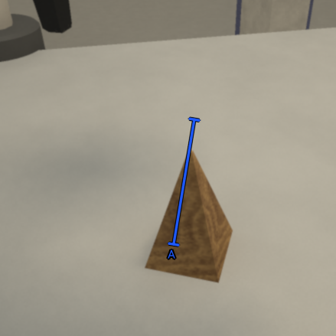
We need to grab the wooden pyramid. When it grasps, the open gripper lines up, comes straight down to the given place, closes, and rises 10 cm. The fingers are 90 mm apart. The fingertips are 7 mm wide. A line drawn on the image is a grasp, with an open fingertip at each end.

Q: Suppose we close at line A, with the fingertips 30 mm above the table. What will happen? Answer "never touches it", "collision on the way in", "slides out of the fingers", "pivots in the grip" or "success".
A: success
